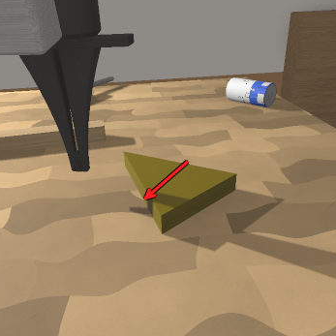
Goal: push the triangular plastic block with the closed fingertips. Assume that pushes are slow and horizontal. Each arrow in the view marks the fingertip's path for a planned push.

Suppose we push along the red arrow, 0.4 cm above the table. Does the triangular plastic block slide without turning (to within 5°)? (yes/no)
no
